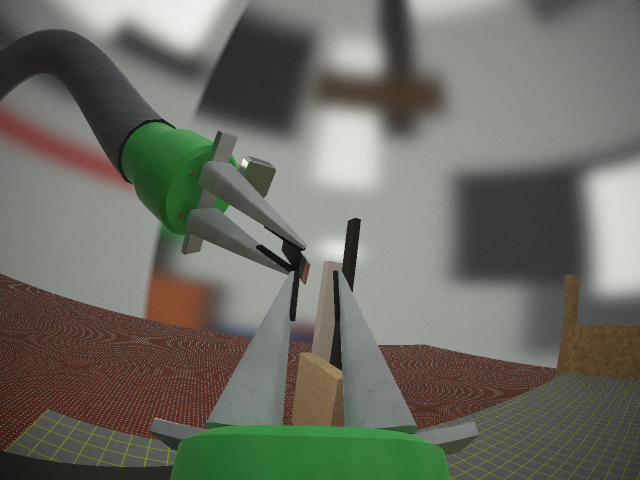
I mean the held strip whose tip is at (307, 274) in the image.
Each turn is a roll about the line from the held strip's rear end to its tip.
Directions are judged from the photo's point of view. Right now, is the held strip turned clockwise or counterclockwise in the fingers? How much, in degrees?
12 degrees counterclockwise
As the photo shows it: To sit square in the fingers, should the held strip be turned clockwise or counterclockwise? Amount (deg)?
12 degrees clockwise
